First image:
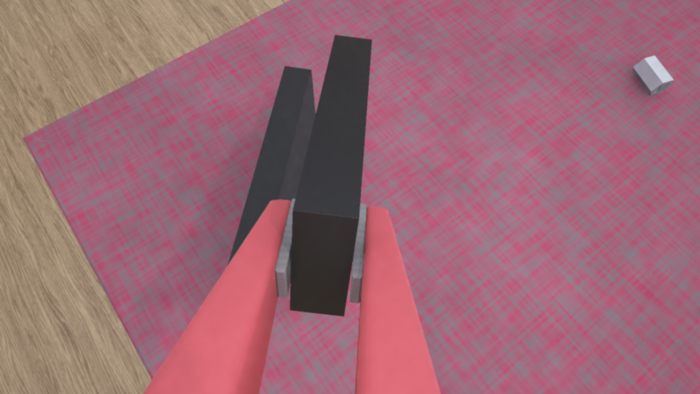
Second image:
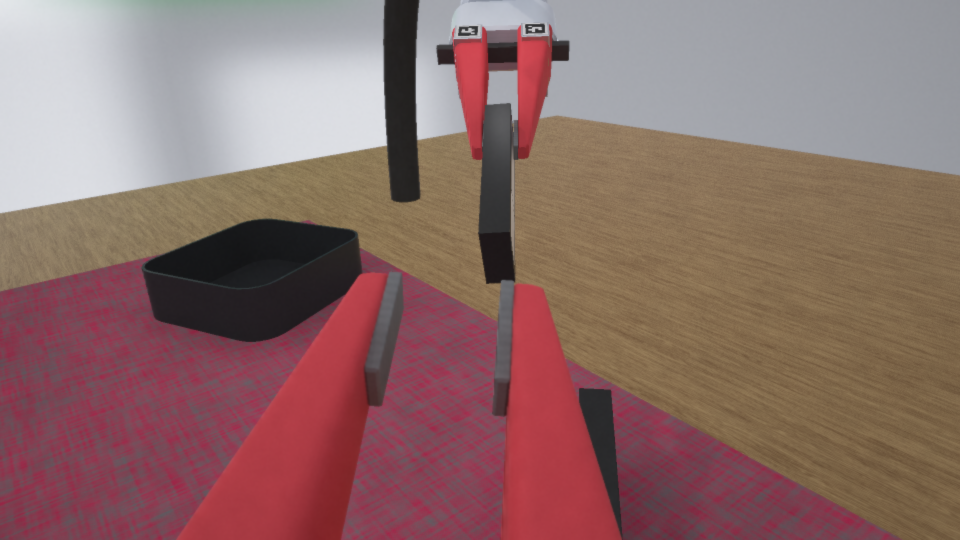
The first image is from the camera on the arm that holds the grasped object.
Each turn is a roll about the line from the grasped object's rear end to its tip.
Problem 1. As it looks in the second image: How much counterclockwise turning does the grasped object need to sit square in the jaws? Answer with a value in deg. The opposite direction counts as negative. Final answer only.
-3
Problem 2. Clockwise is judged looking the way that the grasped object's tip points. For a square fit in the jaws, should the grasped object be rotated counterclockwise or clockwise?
Counterclockwise
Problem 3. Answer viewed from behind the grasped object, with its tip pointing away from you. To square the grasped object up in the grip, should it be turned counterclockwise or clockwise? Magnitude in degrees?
Counterclockwise, 3 degrees
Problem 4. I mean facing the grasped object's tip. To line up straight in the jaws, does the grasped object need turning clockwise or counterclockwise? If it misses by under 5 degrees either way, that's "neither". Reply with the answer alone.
neither
